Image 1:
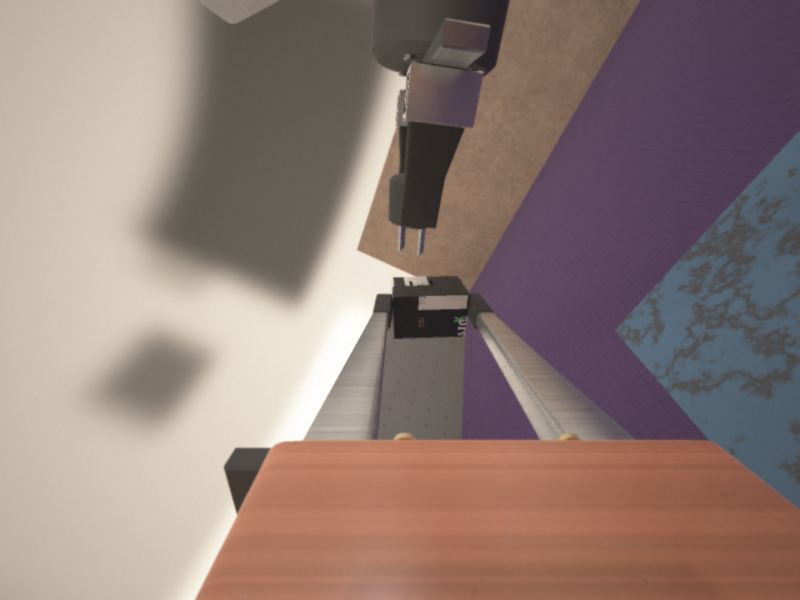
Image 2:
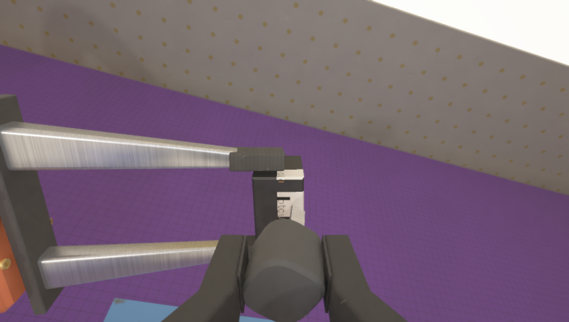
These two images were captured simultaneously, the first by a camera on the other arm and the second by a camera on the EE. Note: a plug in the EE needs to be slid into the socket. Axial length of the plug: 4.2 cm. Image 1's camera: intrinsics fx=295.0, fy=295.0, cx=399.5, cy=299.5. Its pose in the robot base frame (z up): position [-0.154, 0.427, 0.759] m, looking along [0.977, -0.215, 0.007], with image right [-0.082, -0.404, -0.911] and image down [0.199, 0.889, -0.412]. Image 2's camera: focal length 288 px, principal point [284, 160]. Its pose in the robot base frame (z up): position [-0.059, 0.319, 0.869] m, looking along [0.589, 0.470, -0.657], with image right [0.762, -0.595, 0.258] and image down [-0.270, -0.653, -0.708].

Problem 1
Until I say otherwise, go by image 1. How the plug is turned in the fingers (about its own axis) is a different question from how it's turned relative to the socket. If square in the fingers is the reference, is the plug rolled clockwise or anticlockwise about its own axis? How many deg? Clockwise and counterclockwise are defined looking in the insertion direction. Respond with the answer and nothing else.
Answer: clockwise, 31°
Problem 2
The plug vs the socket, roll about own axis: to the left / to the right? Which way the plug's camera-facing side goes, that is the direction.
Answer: left
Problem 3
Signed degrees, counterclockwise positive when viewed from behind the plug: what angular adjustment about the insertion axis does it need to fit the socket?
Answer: +32
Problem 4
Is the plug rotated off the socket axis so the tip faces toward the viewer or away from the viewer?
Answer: away
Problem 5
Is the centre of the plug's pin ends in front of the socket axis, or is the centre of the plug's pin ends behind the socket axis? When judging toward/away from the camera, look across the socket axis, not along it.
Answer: behind
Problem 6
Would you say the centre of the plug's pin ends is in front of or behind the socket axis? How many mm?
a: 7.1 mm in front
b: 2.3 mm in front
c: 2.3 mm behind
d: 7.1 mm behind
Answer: c
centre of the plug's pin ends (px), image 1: [410, 252]
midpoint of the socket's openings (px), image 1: [421, 282]
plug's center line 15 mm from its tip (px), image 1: [412, 227]
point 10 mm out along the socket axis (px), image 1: [421, 268]
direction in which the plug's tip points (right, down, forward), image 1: [-0.05, 0.83, 0.56]
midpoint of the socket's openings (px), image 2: [283, 209]
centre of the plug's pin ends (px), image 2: [290, 218]
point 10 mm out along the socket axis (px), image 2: [283, 220]
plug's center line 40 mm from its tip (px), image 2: [282, 290]
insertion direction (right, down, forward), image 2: [0.00, -0.37, 0.93]
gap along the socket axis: 19.1 mm
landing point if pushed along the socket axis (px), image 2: [289, 197]
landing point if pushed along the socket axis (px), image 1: [409, 280]
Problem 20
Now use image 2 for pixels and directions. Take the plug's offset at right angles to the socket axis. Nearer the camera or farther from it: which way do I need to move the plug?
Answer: Farther from it.
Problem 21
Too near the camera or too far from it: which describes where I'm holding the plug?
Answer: Too near the camera.
